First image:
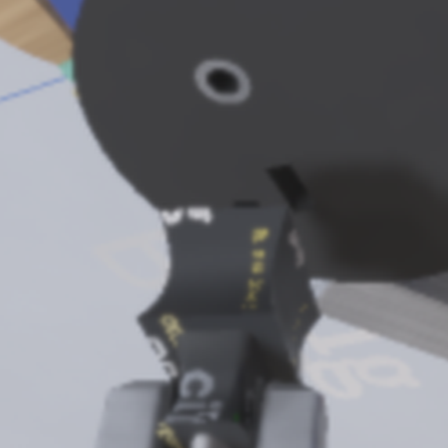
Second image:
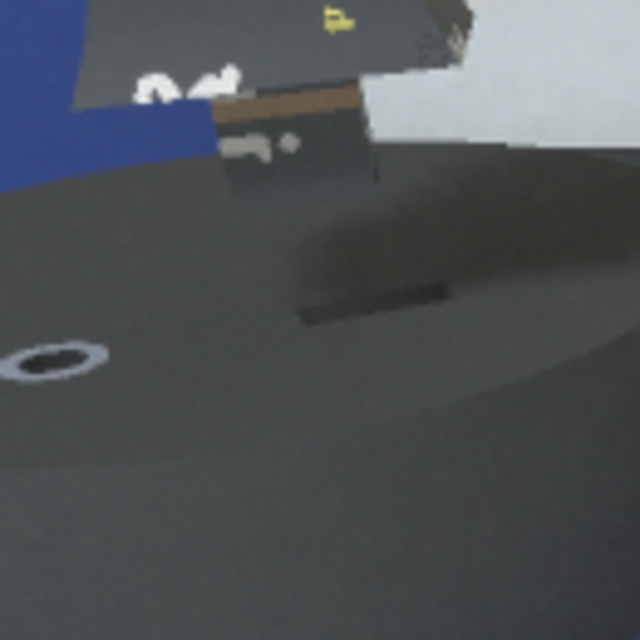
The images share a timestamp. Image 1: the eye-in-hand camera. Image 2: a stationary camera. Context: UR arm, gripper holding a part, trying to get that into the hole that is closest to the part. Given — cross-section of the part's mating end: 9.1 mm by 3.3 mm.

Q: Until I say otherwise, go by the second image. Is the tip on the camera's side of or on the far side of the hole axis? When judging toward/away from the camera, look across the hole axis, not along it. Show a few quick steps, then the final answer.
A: The second image: tip at (308, 197), hole at (375, 303)
The first image: tip at (253, 221), hole at (292, 189)
Let g be the gap along the axis, d the offset away from the second image's camera, and s the offset to the right in the second image
s ≈ -2.8 mm
In the second image it looks 7.2 mm out along the axis: 0.96 g + 0.29 d = 7.2
In the first image it looks -4.5 mm across the axis (right is positive): 0.9 d + 0.44 s = -4.5
Solving: g = 8.6 mm, d = -3.6 mm
Answer: camera's side
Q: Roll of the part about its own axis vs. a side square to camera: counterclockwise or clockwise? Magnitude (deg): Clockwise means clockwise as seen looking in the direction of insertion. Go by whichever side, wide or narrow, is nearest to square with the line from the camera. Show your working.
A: Across its tip, its midline runs from (240, 205) to (376, 189)
Square to the camera, that would run from (240, 207) to (376, 187)
So it's rolled about 7° clockwise
Answer: 7° clockwise
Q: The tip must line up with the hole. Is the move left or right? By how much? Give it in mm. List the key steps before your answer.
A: Tip at (308, 197), hole at (375, 303)
Gap along the axis ≈ 8.6 mm
Pushed straight in, it lands at (335, 326)
Its miss has a component of 44.0 px left
Scale that way ≈ 15.64 px/mm
Offset = 44.0 / 15.64 = 2.8 mm
Answer: 2.8 mm right
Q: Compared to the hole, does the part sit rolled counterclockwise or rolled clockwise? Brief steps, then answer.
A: Across its tip, its midline runs from (240, 205) to (376, 189)
Matched to the hole, that would run from (240, 209) to (375, 186)
So it's rolled about 14° clockwise
Answer: clockwise
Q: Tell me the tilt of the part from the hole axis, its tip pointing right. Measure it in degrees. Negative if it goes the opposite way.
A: 0
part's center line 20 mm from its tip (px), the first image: (236, 333)
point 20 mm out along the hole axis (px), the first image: (271, 295)
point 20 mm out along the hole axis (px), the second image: (314, 1)
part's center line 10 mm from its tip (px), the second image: (274, 40)
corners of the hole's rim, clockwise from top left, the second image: (294, 308), (443, 282), (456, 299), (305, 326)
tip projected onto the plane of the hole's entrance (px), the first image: (263, 178)
